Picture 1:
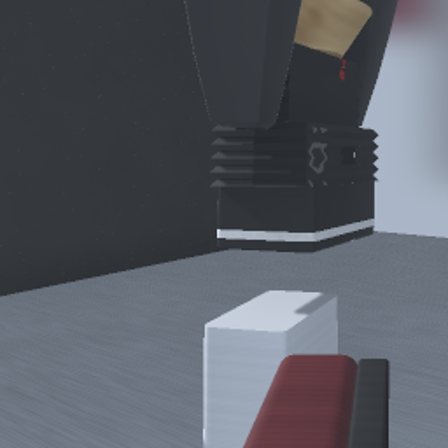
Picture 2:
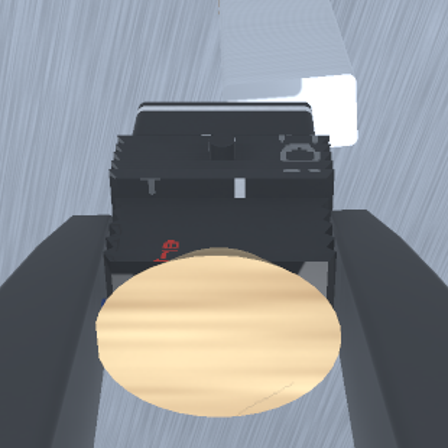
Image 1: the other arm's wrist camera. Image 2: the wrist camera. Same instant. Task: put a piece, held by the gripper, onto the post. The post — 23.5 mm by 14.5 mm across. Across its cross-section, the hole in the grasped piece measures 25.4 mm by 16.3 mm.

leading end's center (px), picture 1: (301, 240)
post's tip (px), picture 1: (276, 308)
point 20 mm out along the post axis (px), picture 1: (276, 192)
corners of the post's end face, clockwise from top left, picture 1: (200, 326), (269, 290), (339, 293), (284, 332)
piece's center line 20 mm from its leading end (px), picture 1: (303, 137)
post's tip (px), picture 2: (291, 115)
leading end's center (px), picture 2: (225, 152)
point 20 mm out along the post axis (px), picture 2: (301, 175)
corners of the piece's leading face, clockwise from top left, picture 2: (137, 100), (311, 100), (308, 200), (144, 200)
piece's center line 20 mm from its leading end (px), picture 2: (222, 220)
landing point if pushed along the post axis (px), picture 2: (224, 124)
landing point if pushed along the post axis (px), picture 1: (301, 291)

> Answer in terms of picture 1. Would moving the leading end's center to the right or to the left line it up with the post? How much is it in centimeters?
left, 0.5 cm

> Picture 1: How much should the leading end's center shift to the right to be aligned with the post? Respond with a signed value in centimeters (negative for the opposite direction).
-0.5

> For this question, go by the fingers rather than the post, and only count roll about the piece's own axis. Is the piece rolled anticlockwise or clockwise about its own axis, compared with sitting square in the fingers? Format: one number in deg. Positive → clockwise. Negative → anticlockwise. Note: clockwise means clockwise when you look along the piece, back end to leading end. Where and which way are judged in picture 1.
0

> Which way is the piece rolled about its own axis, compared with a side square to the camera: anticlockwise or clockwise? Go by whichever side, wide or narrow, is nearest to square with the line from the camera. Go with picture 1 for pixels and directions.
clockwise

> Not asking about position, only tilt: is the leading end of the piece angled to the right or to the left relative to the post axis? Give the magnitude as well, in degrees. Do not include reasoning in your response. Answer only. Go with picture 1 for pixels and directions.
left, 1°

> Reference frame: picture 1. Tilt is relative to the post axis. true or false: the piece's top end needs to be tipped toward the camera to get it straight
true

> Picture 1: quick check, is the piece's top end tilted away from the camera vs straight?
yes

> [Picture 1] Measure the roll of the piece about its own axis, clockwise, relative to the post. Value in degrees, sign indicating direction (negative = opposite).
5

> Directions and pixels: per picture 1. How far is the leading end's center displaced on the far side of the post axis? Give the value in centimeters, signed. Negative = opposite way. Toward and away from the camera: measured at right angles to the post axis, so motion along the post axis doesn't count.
1.1

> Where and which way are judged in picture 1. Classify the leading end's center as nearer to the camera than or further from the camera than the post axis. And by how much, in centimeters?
further, 1.1 cm
